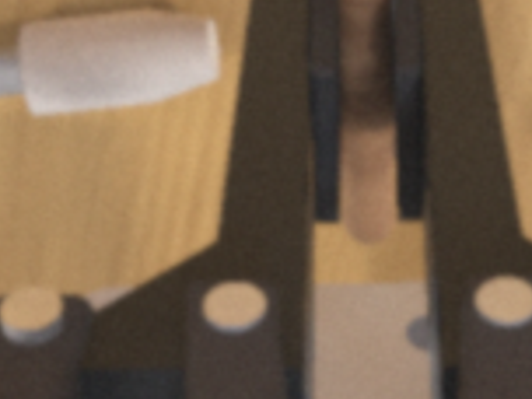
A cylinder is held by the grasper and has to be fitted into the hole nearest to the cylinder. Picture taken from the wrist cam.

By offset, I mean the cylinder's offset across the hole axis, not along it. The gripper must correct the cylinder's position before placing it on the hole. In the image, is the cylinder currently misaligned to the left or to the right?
To the left
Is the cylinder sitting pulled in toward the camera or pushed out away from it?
Pushed out away from the camera, 2 mm.
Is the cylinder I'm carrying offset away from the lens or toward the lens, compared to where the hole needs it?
It's offset away from the lens.
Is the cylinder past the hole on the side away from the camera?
Yes
